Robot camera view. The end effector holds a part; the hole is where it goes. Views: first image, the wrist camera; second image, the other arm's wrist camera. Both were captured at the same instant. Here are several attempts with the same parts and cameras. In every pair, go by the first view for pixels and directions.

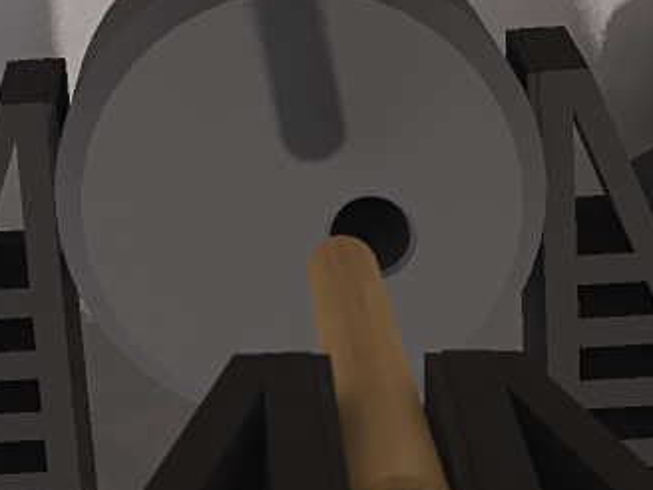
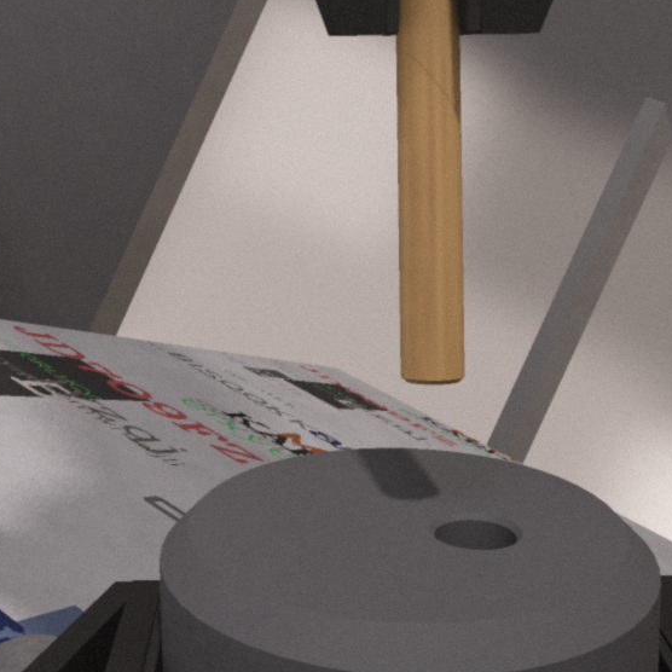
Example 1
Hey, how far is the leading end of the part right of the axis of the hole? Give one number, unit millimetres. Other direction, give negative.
-2.8
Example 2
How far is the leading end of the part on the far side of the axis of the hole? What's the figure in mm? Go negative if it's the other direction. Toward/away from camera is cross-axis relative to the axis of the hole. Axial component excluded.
-3.0
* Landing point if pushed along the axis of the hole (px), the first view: (330, 209)

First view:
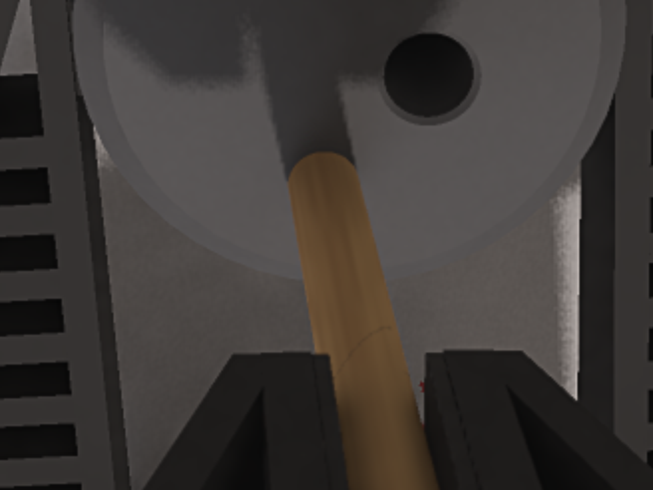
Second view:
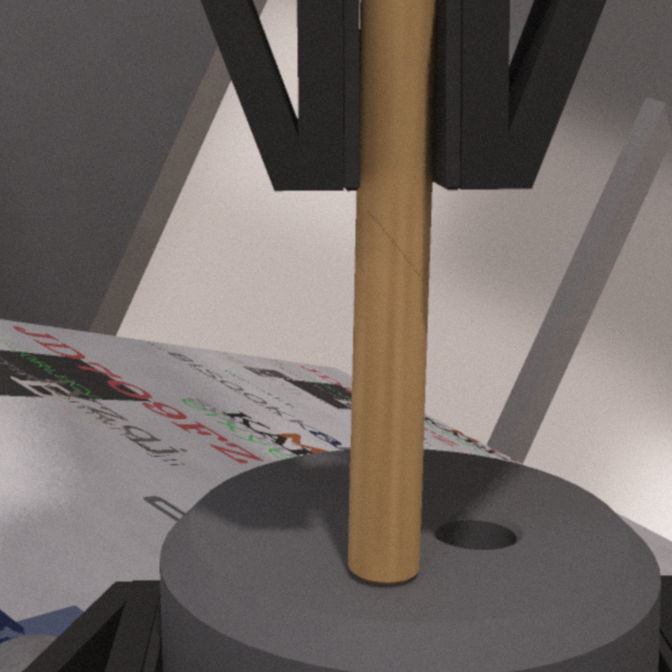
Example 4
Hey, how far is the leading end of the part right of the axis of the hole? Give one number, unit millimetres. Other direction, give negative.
-9.6
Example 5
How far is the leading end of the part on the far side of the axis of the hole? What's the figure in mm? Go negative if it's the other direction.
5.9
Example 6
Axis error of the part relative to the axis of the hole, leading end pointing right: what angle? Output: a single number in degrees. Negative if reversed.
-1
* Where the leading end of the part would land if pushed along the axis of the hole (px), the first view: (322, 180)

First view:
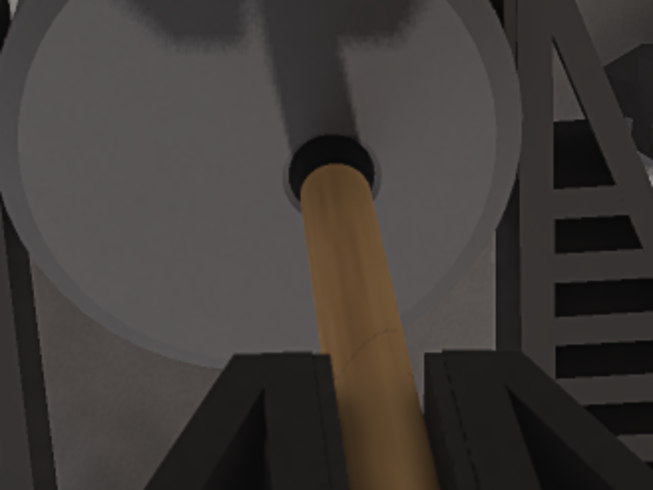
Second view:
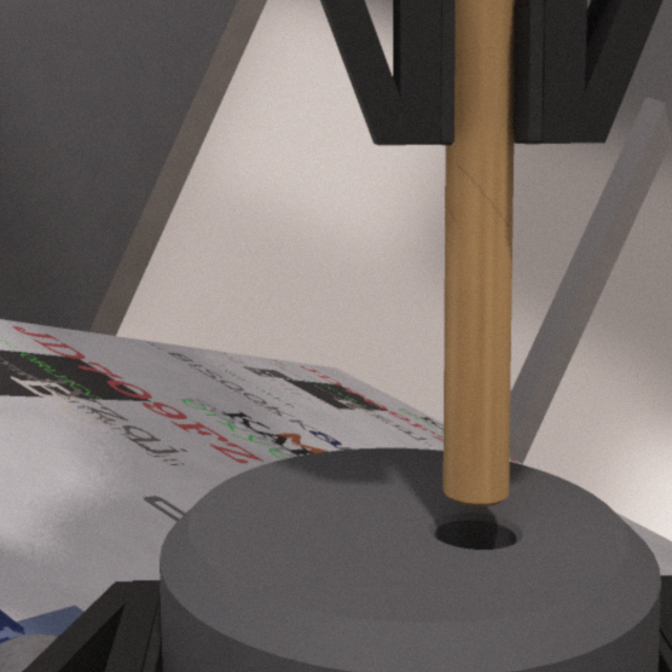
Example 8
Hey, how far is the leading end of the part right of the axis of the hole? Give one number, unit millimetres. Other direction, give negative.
0.0
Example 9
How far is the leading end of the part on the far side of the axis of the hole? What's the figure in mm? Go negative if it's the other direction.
0.0
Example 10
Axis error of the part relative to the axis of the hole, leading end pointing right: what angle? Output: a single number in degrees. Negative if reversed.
0
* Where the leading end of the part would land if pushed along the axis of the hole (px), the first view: (332, 177)
